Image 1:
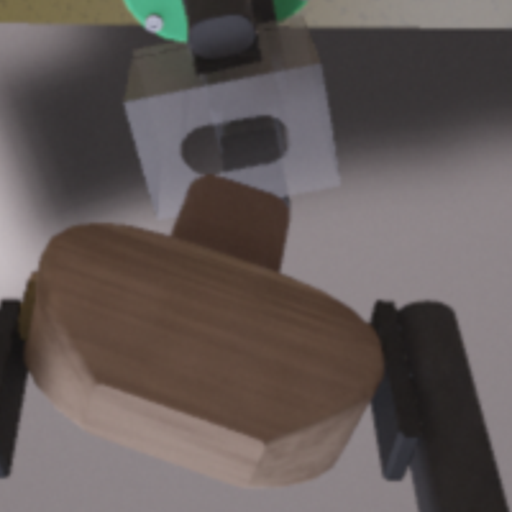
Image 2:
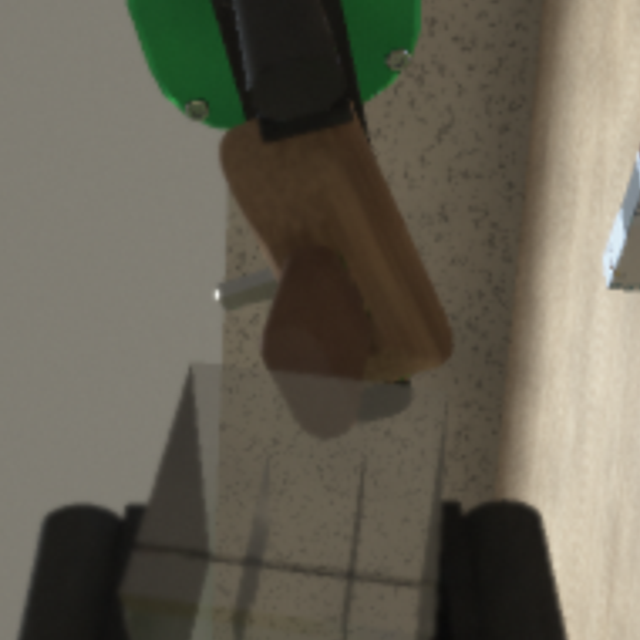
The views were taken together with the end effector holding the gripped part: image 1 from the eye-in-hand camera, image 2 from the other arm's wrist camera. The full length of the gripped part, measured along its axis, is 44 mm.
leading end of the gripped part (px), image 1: (239, 201)
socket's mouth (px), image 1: (235, 145)
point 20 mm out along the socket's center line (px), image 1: (241, 211)
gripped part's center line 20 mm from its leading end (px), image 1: (215, 287)
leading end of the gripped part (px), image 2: (308, 384)
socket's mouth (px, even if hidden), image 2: (316, 483)
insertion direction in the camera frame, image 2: [-0.13, 0.65, -0.75]
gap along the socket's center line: 13 mm
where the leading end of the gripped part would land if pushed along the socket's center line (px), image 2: (289, 483)
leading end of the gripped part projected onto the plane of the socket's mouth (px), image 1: (235, 159)
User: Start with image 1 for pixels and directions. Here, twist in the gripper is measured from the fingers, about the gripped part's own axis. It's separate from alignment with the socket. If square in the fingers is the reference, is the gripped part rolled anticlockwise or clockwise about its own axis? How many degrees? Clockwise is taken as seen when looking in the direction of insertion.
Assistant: 14° clockwise
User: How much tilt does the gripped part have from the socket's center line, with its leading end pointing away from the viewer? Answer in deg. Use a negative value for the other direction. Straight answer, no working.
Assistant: -1
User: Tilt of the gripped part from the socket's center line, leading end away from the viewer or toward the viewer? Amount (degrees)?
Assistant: 1° toward
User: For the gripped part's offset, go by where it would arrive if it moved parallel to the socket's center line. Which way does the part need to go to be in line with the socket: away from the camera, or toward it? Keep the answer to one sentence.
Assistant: It needs to go toward the camera.
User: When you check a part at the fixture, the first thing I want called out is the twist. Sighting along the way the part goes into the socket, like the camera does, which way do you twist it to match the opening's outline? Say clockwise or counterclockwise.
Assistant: counterclockwise
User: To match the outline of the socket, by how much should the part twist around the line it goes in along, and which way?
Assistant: Anticlockwise, 27°.
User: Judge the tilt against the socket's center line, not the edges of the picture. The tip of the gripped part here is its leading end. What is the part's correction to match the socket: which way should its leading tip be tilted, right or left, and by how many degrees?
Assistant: Left, 12 degrees
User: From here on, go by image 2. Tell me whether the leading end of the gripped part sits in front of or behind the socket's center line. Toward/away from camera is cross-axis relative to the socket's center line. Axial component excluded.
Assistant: behind
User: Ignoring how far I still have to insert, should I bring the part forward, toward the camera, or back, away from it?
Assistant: I should bring it forward.
